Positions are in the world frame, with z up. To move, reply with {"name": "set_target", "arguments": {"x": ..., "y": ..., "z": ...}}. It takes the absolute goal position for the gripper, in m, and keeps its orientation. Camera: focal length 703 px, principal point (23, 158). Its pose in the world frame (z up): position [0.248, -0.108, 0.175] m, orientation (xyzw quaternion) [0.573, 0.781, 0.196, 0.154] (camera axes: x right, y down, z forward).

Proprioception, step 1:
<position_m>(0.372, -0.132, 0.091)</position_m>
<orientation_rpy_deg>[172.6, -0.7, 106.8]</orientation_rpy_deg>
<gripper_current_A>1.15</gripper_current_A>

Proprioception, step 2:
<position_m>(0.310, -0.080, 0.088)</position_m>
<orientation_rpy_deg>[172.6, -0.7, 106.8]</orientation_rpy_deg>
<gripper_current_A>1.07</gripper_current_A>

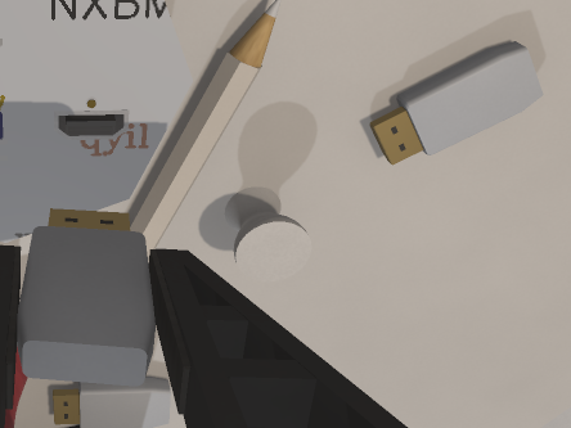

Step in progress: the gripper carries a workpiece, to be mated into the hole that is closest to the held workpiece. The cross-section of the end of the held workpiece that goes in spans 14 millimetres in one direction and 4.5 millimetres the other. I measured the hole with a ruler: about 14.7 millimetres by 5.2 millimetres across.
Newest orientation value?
[172.6, -0.7, 106.8]
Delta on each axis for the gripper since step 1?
(-0.062, 0.052, -0.003)
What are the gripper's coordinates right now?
(0.310, -0.080, 0.088)
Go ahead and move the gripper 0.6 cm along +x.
{"name": "set_target", "arguments": {"x": 0.316, "y": -0.080, "z": 0.088}}
